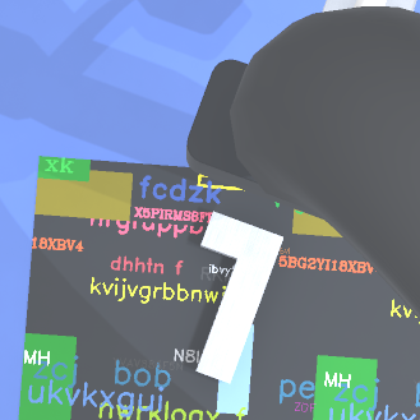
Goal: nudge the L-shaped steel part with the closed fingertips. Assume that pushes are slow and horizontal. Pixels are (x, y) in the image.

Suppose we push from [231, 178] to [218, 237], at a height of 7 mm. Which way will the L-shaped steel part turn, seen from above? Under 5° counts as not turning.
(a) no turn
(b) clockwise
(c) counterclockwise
c

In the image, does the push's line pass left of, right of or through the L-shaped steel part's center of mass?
Left of it

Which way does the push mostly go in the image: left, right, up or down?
down
